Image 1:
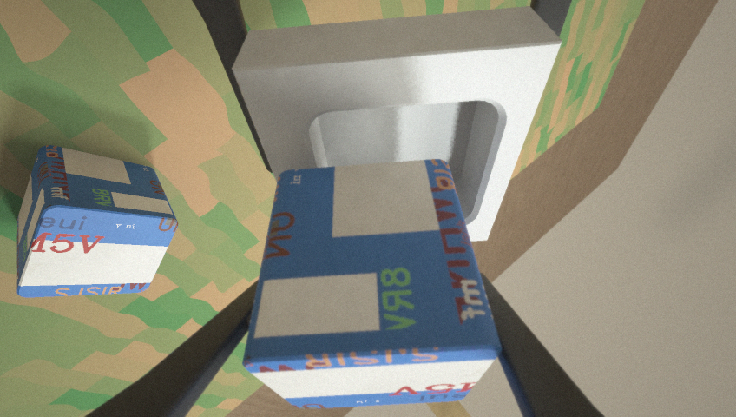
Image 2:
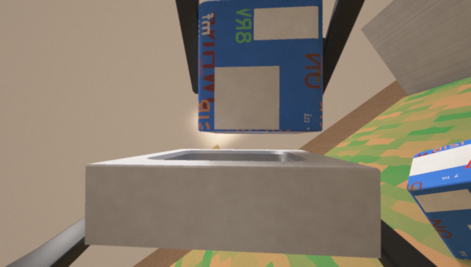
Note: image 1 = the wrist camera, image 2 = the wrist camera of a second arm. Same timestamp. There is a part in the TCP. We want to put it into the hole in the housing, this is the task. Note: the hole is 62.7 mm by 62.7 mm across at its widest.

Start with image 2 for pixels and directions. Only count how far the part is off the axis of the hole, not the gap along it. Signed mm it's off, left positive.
-14.4 mm
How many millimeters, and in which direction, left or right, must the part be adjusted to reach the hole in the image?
14.4 mm, left
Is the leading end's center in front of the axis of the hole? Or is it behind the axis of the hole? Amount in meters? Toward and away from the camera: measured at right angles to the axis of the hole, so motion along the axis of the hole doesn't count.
0.0059 m behind
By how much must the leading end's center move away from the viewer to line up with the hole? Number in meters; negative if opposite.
-0.0059
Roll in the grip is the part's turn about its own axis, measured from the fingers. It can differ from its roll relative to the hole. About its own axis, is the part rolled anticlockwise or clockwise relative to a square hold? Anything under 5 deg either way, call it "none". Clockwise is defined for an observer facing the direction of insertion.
none
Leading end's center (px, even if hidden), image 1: [367, 218]
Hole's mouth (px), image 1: [402, 181]
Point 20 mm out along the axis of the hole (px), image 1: [408, 223]
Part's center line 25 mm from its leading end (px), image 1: [370, 277]
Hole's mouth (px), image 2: [230, 154]
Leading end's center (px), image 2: [257, 132]
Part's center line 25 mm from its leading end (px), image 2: [257, 87]
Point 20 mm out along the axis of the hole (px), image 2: [230, 116]
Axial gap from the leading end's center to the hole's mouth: 0.0115 m
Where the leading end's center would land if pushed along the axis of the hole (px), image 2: [257, 153]
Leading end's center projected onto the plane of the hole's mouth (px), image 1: [366, 195]
